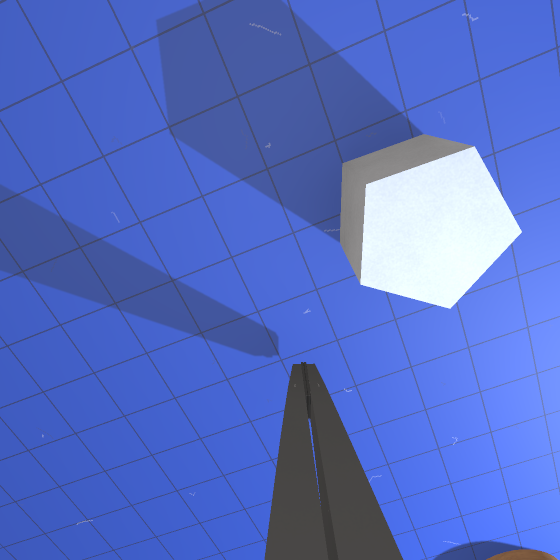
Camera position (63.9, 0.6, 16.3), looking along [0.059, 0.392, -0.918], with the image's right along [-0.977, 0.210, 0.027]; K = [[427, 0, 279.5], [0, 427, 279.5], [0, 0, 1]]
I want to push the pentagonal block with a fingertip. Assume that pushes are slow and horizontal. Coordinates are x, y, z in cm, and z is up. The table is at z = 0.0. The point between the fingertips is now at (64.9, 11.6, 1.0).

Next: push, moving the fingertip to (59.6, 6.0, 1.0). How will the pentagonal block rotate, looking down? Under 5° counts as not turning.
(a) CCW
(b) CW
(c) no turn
a
